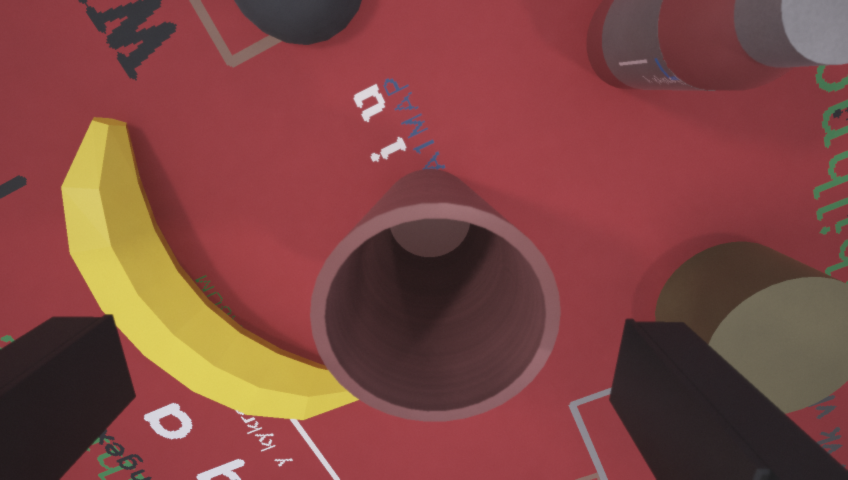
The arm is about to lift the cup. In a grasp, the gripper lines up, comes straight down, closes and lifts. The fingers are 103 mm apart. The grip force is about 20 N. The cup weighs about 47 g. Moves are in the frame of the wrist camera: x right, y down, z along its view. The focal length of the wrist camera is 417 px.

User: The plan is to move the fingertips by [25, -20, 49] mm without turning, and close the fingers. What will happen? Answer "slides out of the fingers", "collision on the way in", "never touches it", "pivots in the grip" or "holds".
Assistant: holds

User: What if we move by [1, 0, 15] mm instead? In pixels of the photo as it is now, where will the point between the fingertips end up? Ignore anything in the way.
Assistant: [382, 340]
